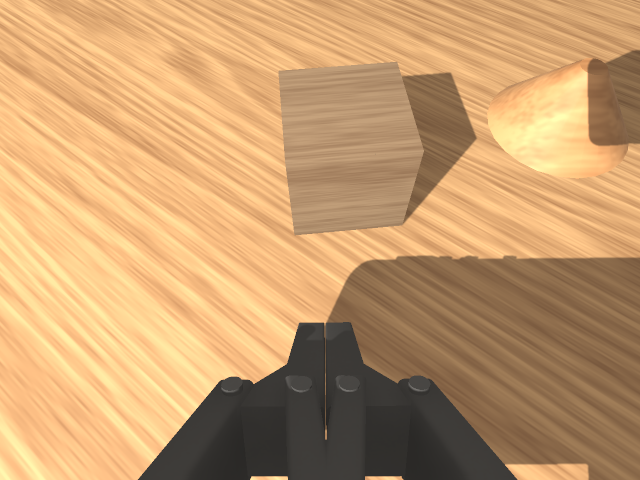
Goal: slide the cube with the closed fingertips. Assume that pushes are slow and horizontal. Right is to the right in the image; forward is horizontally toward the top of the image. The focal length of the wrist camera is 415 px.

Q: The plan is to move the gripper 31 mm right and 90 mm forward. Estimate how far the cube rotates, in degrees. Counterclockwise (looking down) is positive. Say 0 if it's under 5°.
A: 38

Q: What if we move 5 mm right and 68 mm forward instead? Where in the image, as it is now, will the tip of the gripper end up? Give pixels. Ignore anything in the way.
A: [338, 171]

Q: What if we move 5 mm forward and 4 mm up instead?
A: [325, 332]
